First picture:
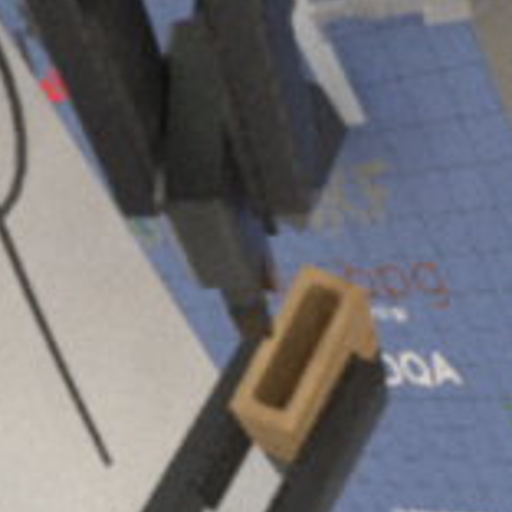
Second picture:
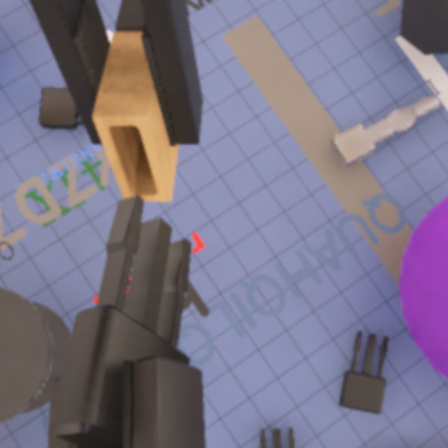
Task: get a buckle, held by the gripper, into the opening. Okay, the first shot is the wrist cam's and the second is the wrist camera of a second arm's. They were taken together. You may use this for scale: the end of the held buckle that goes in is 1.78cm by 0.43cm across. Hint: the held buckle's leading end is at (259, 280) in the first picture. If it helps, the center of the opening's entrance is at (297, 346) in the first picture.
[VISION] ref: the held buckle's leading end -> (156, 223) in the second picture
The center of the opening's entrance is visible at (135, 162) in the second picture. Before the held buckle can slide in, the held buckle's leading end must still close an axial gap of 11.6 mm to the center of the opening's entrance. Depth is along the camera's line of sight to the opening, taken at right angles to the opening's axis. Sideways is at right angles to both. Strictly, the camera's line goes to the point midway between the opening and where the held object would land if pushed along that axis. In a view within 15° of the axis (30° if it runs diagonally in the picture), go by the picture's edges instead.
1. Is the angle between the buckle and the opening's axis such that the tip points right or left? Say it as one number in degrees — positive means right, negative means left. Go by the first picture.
-2
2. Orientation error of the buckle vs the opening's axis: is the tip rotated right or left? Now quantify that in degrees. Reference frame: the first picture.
2° left
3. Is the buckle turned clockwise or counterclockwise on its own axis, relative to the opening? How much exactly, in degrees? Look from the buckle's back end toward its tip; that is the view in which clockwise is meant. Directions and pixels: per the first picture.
25° counterclockwise
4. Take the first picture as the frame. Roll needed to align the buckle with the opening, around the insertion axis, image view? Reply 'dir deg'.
cw 25
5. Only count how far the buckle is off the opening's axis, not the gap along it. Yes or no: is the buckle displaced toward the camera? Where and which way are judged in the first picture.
No
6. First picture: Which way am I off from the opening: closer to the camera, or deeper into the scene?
Deeper into the scene.
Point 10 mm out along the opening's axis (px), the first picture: (285, 318)
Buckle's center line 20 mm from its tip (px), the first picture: (232, 207)
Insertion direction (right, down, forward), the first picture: [-0.01, 0.29, 0.96]
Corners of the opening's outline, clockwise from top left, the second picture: (107, 125), (138, 125), (159, 195), (132, 195)
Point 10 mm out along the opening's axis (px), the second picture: (127, 205)
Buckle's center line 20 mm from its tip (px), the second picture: (139, 326)
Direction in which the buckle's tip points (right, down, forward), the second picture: [0.03, -0.85, 0.53]
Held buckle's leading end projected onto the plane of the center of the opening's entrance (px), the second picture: (164, 173)
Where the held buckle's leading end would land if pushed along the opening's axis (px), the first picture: (275, 314)
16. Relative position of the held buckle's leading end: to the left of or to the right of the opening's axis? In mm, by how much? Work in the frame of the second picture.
5.5 mm right
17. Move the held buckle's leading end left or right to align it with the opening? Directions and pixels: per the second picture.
Left
